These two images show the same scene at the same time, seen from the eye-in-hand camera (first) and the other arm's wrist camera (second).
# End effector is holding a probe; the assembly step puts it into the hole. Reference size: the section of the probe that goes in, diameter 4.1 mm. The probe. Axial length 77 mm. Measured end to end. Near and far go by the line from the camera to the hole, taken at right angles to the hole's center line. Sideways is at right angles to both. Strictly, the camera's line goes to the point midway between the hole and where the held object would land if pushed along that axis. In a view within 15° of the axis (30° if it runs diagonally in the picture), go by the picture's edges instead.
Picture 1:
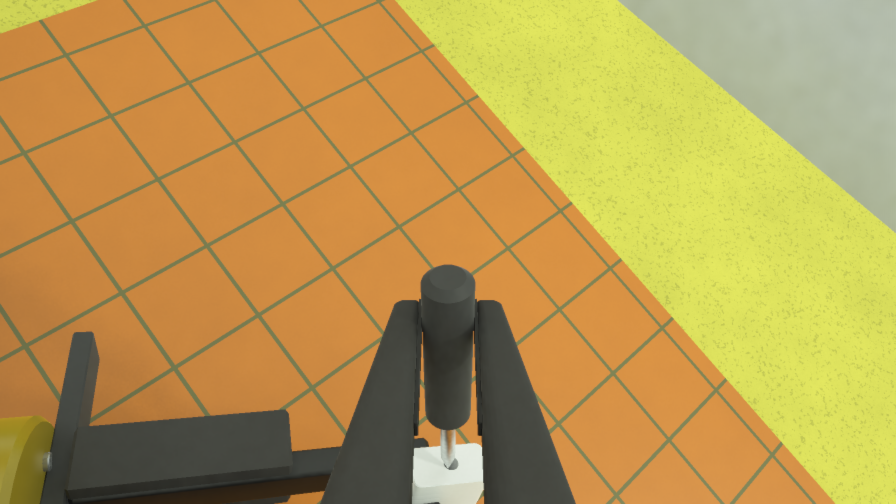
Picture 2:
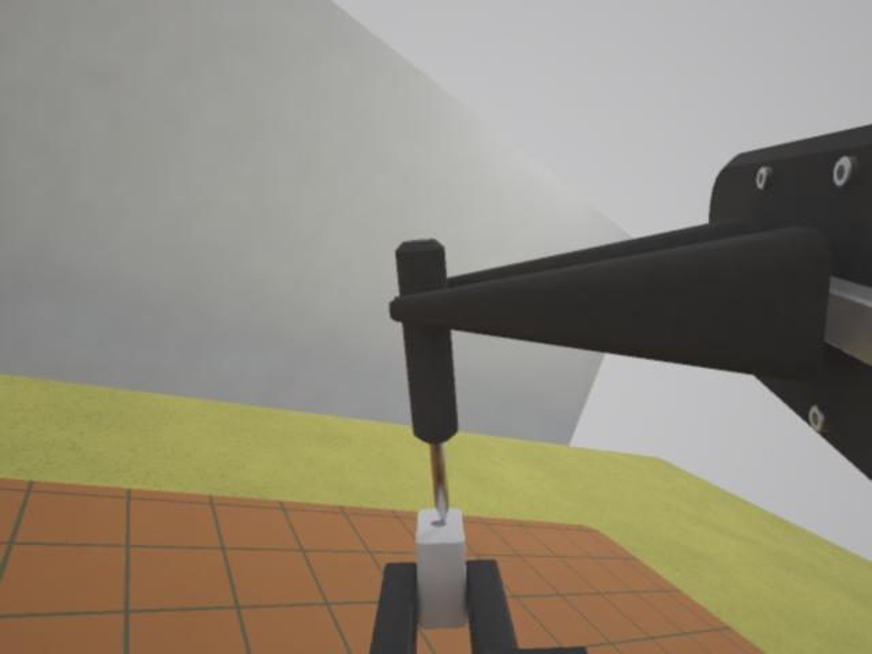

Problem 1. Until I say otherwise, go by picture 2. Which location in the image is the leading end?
(444, 524)
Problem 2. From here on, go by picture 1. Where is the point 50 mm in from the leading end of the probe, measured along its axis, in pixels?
(447, 356)
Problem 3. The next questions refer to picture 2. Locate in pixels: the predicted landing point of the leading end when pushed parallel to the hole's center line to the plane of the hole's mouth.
(444, 525)
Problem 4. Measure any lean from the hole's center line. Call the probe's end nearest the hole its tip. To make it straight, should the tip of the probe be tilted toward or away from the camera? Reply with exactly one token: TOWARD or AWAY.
TOWARD
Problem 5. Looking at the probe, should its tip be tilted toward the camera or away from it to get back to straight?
toward
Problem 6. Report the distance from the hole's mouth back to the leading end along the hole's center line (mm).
0.2 mm
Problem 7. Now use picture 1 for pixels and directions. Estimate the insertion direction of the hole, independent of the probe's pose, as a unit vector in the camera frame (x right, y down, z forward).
[-0.23, 0.73, 0.65]
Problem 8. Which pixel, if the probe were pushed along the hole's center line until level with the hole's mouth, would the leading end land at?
(447, 467)
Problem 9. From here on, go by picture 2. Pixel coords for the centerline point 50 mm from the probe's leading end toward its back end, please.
(428, 348)
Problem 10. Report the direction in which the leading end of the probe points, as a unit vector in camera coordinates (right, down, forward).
[0.08, 0.97, 0.24]
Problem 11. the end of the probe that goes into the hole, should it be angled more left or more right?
left
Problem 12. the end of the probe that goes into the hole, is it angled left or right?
right
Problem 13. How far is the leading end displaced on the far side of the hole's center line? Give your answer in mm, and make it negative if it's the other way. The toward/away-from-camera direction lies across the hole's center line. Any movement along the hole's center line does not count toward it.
-1.3
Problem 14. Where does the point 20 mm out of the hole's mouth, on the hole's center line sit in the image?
(436, 451)
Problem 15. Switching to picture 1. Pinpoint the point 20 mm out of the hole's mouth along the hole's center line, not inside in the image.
(467, 424)
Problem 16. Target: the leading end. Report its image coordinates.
(447, 467)
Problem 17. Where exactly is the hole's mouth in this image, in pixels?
(450, 463)
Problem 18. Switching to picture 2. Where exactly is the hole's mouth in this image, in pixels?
(438, 523)
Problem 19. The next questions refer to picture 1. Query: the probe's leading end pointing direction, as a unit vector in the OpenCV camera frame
[0.00, 0.74, 0.67]
